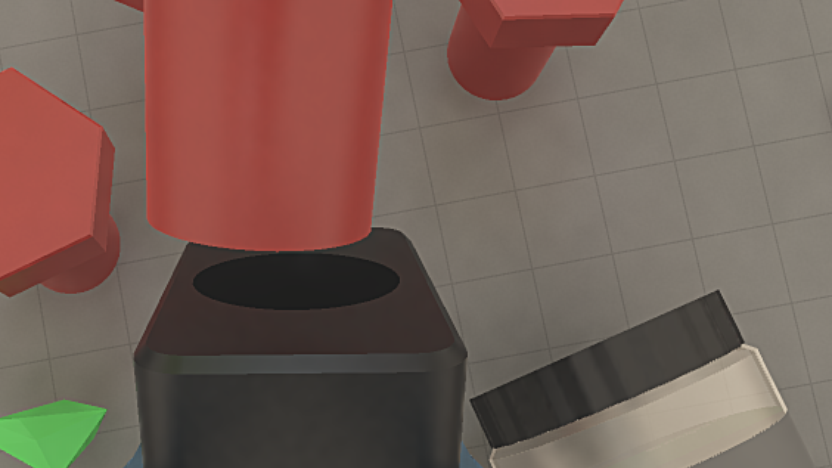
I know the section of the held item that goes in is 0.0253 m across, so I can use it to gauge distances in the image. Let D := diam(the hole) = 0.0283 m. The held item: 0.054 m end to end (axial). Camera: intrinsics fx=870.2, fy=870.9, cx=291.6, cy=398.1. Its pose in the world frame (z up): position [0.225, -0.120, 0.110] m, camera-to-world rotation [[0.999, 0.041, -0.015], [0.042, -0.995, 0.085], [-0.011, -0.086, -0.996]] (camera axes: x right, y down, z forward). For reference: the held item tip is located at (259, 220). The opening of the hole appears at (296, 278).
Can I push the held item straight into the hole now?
No. Tilt the held item's back end 4° to the left, pivoting on its tip. Shift the held item 4.4 mm to the right and 17.3 mm away from the viewer. Then guide it straight in.
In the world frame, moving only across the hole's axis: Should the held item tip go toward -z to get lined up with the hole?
yes
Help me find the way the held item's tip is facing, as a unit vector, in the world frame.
[-0.02, -0.87, -0.50]
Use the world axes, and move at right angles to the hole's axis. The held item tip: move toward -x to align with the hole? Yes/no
no
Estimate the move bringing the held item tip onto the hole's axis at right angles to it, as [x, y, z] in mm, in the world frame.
[3.6, 8.5, -15.3]
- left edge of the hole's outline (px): (193, 280)
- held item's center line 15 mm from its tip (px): (265, 80)
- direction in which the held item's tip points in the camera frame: [-0.06, 0.90, 0.42]
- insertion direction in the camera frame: [0.01, 0.92, 0.40]
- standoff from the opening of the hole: 11.7 mm
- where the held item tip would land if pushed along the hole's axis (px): (262, 318)
